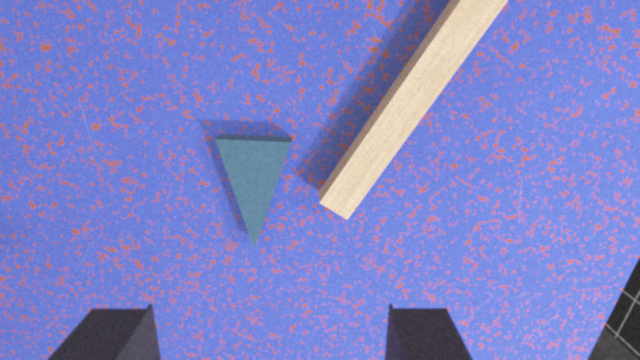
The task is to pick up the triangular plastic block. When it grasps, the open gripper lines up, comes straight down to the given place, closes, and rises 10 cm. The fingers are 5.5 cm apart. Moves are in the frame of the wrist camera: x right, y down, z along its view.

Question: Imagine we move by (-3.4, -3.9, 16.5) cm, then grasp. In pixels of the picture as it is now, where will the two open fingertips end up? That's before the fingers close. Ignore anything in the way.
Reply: (213, 178) and (293, 178)

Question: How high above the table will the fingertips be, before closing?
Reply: 0.4 cm

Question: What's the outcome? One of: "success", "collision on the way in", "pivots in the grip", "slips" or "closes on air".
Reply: success

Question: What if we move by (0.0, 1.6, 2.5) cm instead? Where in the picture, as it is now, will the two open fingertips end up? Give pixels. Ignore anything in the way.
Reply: (193, 353) and (371, 353)

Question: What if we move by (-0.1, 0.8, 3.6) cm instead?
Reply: (200, 317) and (363, 316)
